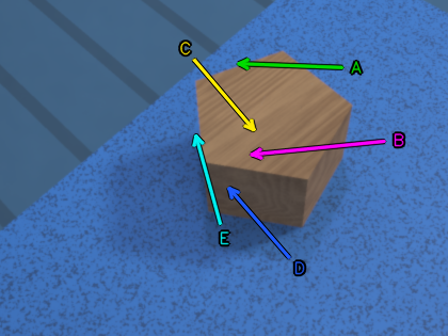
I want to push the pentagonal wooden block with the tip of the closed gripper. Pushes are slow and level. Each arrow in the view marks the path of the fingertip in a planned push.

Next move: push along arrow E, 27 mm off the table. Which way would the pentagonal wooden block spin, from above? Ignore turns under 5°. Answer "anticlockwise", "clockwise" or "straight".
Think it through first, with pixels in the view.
The push goes from [220, 223] to [196, 135].
In the view, it goes mostly up.
The center of mass is at [267, 140]. Projected to the push's height, it's at [267, 132].
The push's line passes left of the center of mass.
Pushing up, left of the center of mass, turns it clockwise.
Answer: clockwise
